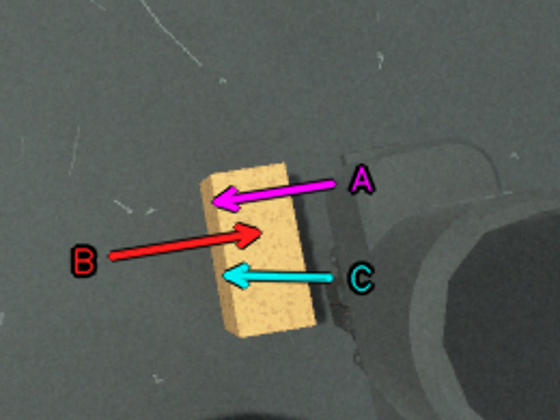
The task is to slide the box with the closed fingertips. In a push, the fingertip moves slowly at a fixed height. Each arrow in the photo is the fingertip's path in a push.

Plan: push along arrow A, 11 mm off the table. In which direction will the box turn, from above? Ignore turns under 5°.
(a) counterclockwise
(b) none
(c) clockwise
a
